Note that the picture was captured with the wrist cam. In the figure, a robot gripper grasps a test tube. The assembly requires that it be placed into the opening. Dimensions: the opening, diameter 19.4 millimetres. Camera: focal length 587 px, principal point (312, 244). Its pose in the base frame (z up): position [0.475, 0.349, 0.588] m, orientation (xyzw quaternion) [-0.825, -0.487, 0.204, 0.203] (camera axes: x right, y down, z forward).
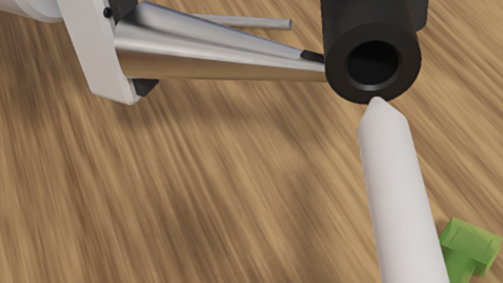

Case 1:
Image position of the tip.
(376, 101)

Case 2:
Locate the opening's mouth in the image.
(373, 66)

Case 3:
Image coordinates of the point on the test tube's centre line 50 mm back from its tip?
(397, 198)

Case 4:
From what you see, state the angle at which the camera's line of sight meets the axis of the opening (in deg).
36 degrees

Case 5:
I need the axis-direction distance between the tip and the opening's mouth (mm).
11.7 mm

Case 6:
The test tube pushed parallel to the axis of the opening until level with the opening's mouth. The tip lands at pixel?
(373, 82)

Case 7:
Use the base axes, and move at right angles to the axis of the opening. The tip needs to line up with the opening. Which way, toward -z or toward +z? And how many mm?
+z, 7.1 mm

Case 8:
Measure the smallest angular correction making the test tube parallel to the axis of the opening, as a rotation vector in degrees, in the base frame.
[1, 2, -2]

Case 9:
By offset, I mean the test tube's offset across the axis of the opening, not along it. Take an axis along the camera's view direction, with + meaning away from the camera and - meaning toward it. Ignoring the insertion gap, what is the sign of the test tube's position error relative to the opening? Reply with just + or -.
+

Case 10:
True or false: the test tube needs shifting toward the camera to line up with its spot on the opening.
True

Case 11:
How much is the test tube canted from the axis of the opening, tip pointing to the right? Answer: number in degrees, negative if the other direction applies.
-2

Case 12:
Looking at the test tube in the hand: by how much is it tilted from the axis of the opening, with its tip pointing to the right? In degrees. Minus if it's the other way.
-2

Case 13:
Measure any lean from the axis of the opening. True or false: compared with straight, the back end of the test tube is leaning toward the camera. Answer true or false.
true

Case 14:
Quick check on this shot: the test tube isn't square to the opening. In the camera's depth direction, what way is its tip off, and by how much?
Away from the camera, 2°
